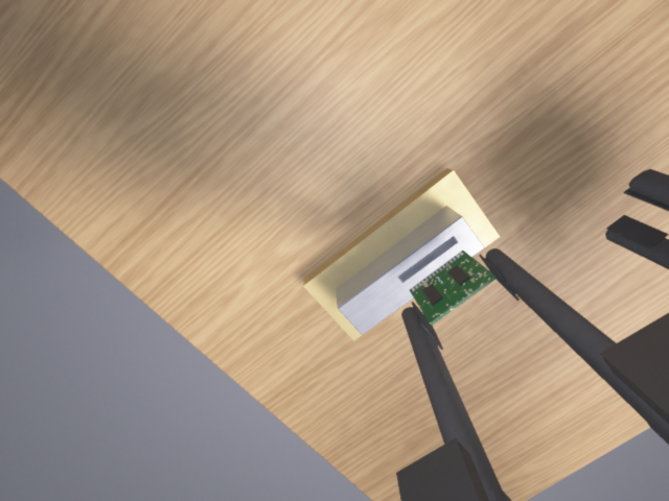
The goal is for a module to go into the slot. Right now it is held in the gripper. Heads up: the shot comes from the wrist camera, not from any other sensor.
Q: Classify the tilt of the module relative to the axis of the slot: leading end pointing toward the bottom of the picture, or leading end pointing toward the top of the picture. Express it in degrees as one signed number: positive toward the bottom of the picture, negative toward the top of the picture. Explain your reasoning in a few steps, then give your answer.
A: Leading end at (436,271)
30 mm back along its center line: (460,298)
If it were straight, that would be at (457,298)
The difference has a component of 0.3 px toward the top of the picture
At about 2.23 px/mm, that's 0.3 / 2.23 = 0.1 mm
Its back end leans asin(0.1 / 30) = 0° that way
Answer: 0
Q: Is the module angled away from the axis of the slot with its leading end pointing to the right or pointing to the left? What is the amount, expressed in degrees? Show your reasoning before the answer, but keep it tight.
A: Leading end at (436,271)
30 mm back along its center line: (460,298)
If it were straight, that would be at (457,298)
The difference has a component of 2.9 px to the right
At about 2.43 px/mm, that's 2.9 / 2.43 = 1.2 mm
Its back end leans asin(1.2 / 30) = 2° that way, so its leading end points to the left
Answer: 2° left
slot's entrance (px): (427,259)
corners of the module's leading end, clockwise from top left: (408,289), (462,249), (464,251), (410,292)
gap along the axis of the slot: 13.3 mm
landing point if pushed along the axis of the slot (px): (429,261)
